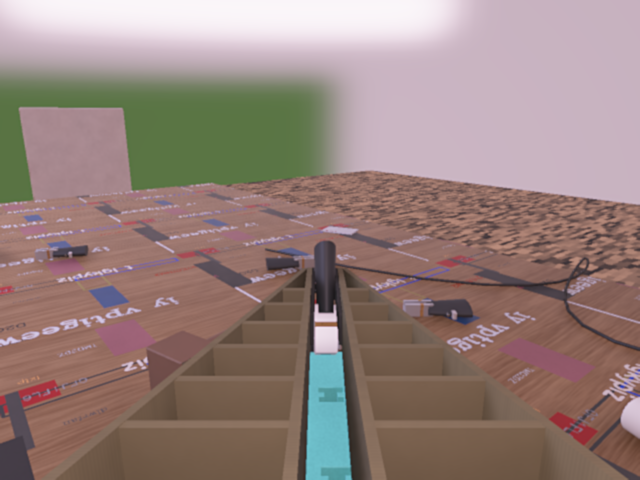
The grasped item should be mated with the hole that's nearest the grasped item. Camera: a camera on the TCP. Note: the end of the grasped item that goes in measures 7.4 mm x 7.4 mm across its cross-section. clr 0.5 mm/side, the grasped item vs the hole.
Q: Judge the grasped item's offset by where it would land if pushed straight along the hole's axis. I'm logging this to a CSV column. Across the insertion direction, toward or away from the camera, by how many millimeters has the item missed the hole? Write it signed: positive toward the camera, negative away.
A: -2.6
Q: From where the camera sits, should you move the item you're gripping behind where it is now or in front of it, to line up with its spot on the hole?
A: In front
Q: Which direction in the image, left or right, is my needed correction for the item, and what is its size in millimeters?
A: Right, 1.9 mm
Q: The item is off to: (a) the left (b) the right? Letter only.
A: a
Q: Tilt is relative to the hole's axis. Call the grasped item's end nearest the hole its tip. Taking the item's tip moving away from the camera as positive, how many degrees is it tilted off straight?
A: -34°
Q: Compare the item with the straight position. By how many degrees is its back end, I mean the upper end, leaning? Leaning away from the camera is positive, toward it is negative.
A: +34°
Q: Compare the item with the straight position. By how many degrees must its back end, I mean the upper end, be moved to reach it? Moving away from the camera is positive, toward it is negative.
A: -34°
